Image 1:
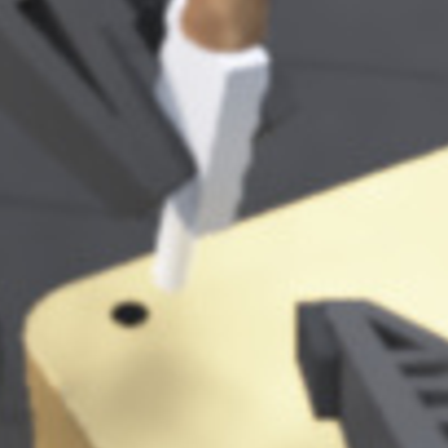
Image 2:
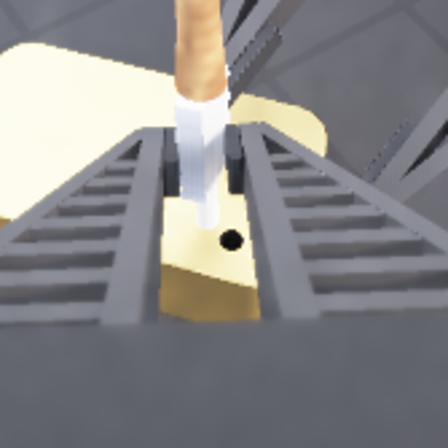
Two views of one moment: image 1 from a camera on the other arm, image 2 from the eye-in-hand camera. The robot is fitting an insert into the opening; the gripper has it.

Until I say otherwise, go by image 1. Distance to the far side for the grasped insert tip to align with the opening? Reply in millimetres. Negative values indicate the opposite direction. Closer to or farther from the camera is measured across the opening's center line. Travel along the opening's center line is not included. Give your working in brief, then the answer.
Image 1: tip at [170, 279], opening at [130, 313]
Image 2: tip at [207, 221], opening at [231, 240]
Let g be the gap along the axis, d the offset away from image 1's camera, and s the offset to the right in image 1
s ≈ 4.4 mm
In image 1 it looks 3.4 mm out along the axis: 0.74 g + 0.67 d - 0.01 s = 3.4
In image 2 it looks 2.8 mm out along the axis: 0.48 g - 0.69 d + 0.54 s = 2.8
Solving: g = 3.2 mm, d = 1.6 mm
So: -1.6
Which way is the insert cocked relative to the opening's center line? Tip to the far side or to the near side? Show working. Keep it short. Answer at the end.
If it were straight, the insert would be seen about 49° from end-on
It's seen about 45° from end-on
Its top leans 49 - 45 = 4° to the near side, so its tip points to the far side
So: far side
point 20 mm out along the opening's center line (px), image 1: [124, 159]
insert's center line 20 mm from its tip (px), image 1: [200, 131]
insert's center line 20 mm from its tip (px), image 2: [203, 140]
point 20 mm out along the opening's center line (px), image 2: [237, 178]
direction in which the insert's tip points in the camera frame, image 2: [0.07, 0.67, 0.74]
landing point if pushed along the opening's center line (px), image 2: [207, 230]
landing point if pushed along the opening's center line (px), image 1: [170, 302]
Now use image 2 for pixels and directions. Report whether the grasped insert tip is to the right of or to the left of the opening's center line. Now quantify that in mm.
left, 4.4 mm
